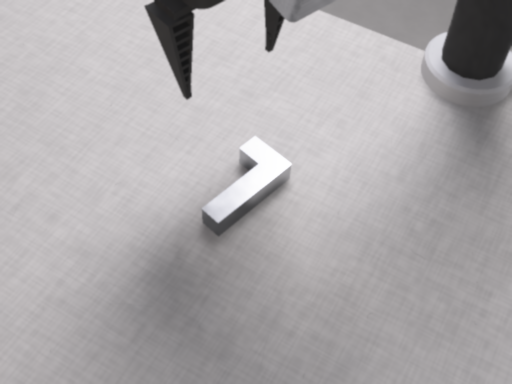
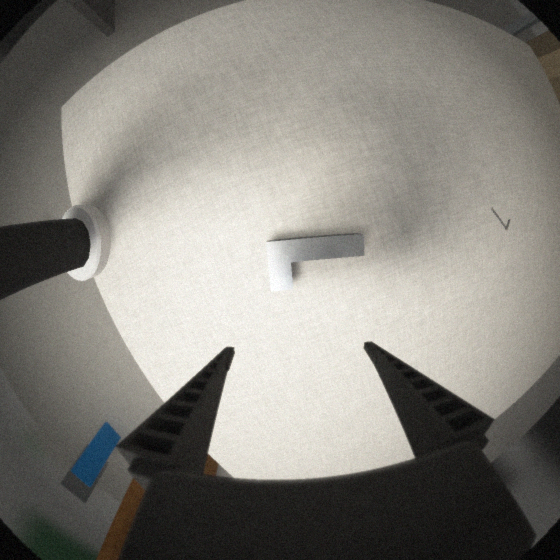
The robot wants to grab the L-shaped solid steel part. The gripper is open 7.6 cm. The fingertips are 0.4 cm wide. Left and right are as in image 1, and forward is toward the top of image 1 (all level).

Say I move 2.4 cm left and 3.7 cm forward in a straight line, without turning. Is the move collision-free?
Yes.
